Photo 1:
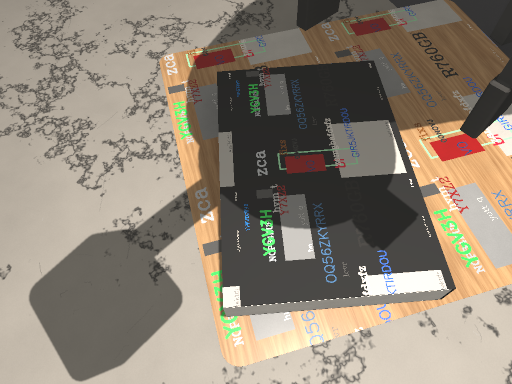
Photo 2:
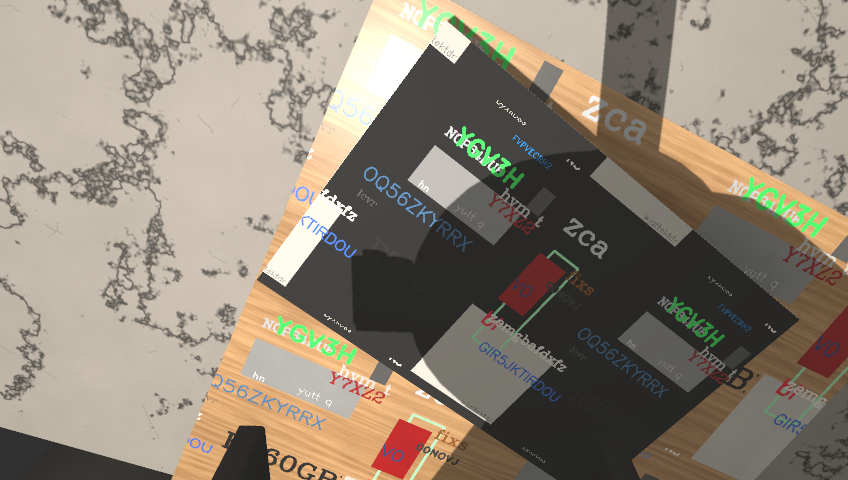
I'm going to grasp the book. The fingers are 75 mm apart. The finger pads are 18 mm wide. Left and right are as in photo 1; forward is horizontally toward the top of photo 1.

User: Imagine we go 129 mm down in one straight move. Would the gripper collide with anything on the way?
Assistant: Yes.
